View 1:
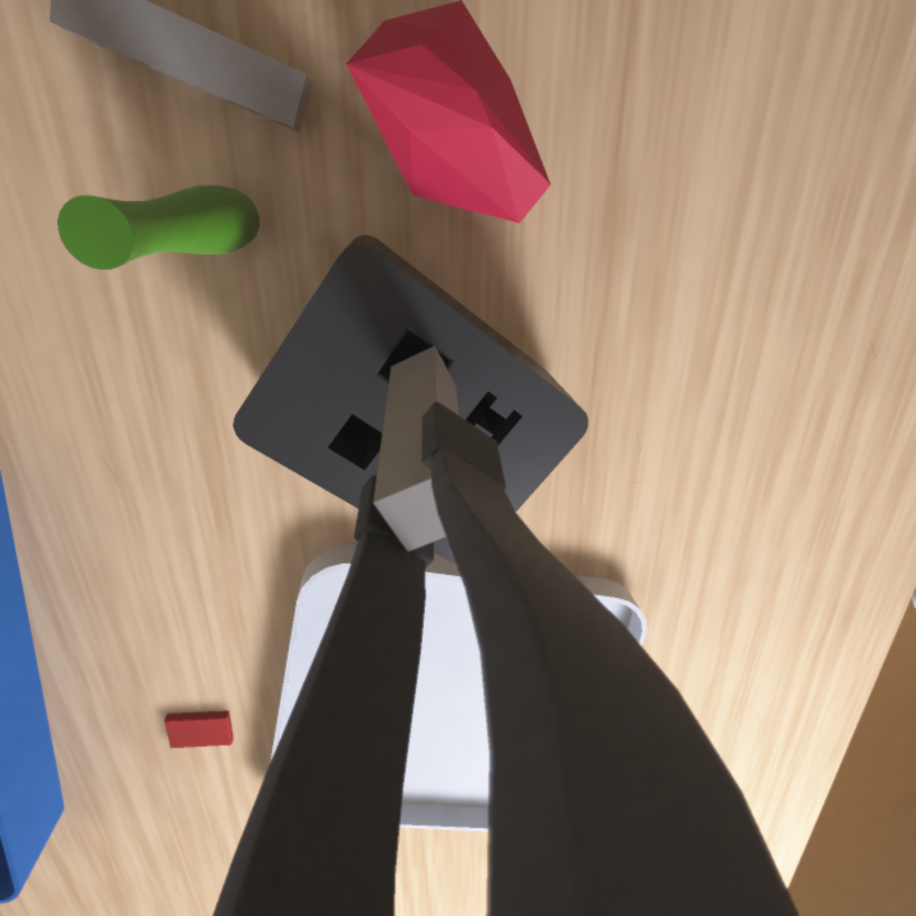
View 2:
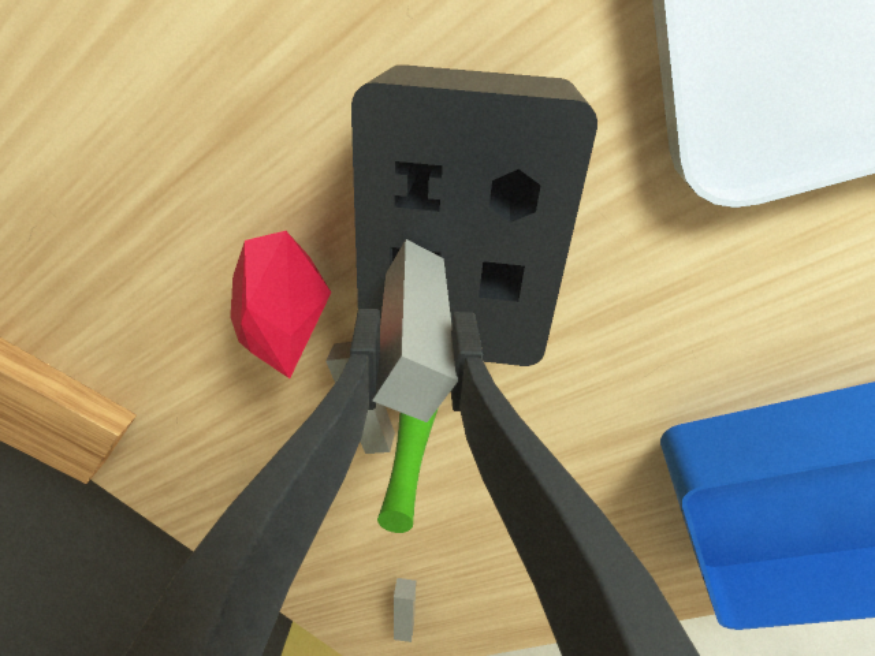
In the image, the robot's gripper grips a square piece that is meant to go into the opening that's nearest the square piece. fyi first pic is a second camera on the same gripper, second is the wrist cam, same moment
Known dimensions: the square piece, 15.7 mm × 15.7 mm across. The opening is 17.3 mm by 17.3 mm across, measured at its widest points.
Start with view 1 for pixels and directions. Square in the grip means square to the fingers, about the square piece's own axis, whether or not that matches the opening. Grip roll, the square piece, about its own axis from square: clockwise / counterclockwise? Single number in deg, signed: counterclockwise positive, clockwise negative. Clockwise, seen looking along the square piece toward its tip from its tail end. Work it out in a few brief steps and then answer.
Across its tip, its midline runs from (402, 386) to (445, 366)
Square in the fingers, that would run from (410, 393) to (438, 358)
So it's rolled about 26° clockwise
So: -26

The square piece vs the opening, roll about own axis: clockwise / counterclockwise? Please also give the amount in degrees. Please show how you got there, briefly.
Across its tip, its midline runs from (402, 386) to (445, 366)
Matched to the opening, that would run from (410, 393) to (438, 358)
So it's rolled about 26° clockwise
So: Clockwise, 26°

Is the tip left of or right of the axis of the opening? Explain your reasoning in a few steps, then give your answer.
Tip at (424, 376), opening at (414, 367)
Gap along the axis ≈ 2.2 mm
Pushed straight in, it lands at (423, 374)
Its miss has a component of 7.5 px right
Scale that way ≈ 3.05 px/mm
Offset = 7.5 / 3.05 = 2.5 mm
So: Right

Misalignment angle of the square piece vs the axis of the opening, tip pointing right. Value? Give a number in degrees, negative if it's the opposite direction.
5

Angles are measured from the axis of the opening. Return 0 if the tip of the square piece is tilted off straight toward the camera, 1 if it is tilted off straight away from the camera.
0

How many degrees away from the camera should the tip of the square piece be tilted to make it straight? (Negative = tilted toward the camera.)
7°

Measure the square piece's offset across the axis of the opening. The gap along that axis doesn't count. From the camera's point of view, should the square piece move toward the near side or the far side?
Toward the near side.

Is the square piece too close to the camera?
No.
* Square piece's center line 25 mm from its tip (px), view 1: (423, 413)
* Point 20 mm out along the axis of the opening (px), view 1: (417, 385)
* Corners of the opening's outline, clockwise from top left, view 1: (408, 330), (451, 361), (420, 402), (377, 373)
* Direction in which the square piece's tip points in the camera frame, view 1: [-0.04, -0.54, 0.84]
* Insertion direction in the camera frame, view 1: [-0.11, -0.41, 0.90]
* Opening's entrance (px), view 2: (414, 272)
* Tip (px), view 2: (414, 266)
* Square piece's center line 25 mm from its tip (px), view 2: (414, 299)
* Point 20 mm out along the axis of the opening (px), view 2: (405, 299)
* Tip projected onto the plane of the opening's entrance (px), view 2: (415, 263)
